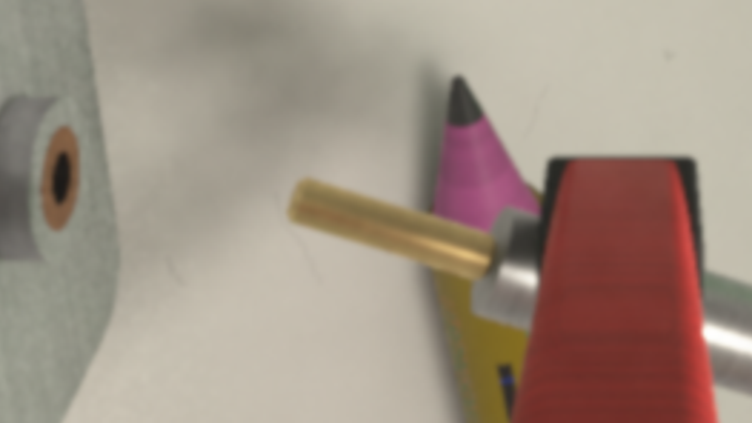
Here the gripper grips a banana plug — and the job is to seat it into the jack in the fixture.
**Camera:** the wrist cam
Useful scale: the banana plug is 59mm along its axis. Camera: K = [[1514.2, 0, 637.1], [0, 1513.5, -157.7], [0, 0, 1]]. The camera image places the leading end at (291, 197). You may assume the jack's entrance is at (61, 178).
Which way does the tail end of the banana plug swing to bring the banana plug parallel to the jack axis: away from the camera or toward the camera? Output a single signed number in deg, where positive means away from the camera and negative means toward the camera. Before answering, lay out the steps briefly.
If it were straight, the banana plug would be seen about 77° from end-on
It's seen about 95° from end-on
Its tail end leans 95 - 77 = 18° away from the camera, so its leading end points toward the camera
Answer: -18
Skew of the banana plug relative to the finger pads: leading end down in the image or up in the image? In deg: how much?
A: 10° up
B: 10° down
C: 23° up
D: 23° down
C
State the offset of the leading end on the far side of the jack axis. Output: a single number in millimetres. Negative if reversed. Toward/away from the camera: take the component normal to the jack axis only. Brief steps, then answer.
Leading end at (291, 197), jack at (61, 178)
Gap along the axis ≈ 19.0 mm
Pushed straight in, it lands at (65, 197)
Its miss has a component of 5.7 px away from the camera
Scale that way ≈ 4.42 px/mm
Offset = 5.7 / 4.42 = 1.3 mm
Answer: +1.3
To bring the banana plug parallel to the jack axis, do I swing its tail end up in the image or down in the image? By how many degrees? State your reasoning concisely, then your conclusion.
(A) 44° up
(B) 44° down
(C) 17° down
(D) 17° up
Leading end at (291, 197)
30 mm back along its center line: (617, 298)
If it were straight, that would be at (649, 197)
The difference has a component of 105.0 px down in the image
At about 12.01 px/mm, that's 105.0 / 12.01 = 8.7 mm
Its tail end leans asin(8.7 / 30) = 17° that way, so its leading end points up in the image
Answer: D
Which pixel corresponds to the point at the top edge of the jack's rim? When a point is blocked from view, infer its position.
(63, 150)
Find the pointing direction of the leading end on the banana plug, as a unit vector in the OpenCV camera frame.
[-0.91, -0.35, -0.23]
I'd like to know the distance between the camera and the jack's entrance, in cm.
13.8 cm
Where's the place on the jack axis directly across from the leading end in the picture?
(289, 178)
